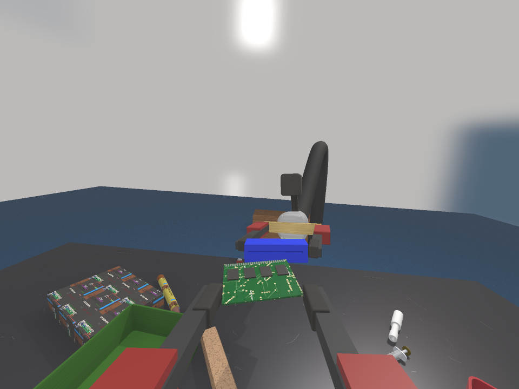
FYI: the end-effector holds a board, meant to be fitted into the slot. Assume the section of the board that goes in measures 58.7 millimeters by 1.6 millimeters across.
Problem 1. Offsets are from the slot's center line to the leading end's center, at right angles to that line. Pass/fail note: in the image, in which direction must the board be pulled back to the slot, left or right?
Right
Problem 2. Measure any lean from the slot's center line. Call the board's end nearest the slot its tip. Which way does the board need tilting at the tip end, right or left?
Right
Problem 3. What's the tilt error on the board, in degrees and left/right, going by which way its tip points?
12° left
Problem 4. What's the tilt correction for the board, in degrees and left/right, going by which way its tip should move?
12° right
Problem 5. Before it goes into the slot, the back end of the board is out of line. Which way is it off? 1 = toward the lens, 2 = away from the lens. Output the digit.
2
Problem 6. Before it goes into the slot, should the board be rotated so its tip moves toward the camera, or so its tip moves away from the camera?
It should be rotated so its tip moves away from the camera.
